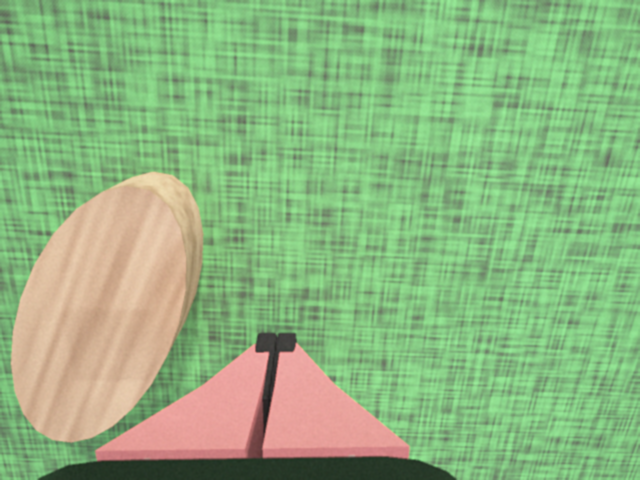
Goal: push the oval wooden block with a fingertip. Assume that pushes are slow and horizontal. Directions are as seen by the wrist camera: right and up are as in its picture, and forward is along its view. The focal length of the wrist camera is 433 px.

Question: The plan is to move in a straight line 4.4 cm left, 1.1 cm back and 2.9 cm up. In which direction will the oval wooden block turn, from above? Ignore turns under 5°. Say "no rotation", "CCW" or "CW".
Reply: CCW

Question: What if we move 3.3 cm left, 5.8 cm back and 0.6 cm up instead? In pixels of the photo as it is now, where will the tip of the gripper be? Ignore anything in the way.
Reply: (68, 412)

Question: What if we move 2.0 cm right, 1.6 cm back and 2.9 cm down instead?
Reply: (343, 475)
